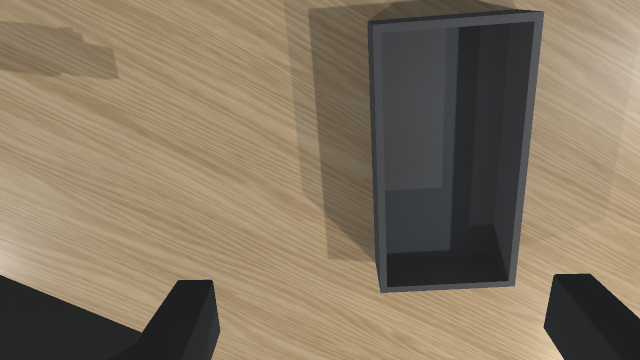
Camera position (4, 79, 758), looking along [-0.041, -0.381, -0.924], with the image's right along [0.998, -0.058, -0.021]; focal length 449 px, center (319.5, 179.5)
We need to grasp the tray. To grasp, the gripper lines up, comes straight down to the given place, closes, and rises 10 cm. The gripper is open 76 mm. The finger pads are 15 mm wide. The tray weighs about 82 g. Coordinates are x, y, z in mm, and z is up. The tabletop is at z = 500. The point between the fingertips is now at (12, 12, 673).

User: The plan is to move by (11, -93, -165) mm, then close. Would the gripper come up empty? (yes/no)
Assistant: yes
